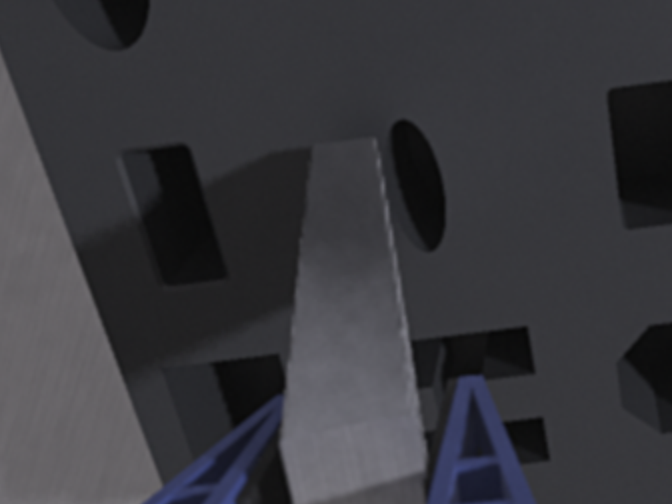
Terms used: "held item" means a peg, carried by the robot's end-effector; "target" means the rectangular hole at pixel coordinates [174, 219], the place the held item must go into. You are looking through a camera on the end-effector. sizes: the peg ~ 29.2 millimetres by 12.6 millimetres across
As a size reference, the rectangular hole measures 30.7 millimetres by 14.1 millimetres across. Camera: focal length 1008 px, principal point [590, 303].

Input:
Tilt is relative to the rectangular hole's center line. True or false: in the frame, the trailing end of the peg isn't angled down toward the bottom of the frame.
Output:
True

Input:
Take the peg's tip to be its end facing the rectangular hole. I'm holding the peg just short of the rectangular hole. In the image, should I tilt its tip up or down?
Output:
Up

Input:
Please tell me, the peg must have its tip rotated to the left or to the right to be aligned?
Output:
To the right.

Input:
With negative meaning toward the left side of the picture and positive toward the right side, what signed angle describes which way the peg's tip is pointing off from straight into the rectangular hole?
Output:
-11°

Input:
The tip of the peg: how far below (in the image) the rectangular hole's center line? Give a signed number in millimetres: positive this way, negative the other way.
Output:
-5

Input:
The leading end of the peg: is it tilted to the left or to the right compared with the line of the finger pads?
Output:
left

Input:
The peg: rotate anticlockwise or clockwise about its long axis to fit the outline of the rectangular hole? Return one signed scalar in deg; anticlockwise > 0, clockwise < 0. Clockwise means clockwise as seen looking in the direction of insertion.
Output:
+3

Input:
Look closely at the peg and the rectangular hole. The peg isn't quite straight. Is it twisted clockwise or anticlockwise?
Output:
clockwise

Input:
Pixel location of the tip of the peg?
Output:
[356, 211]

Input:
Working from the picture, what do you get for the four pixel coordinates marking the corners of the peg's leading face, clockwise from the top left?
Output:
[310, 145], [375, 136], [399, 273], [337, 283]

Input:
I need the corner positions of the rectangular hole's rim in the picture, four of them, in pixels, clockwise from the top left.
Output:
[117, 154], [185, 145], [227, 280], [163, 289]

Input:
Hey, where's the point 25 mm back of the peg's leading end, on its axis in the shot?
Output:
[358, 252]

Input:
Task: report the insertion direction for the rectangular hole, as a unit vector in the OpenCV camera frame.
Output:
[-0.04, -0.43, 0.90]

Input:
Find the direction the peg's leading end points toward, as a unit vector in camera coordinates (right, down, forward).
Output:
[-0.22, -0.38, 0.90]

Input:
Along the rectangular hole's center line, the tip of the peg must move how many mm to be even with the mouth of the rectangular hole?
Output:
11 mm

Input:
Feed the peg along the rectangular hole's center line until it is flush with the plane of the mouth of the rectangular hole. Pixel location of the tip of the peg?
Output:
[364, 194]
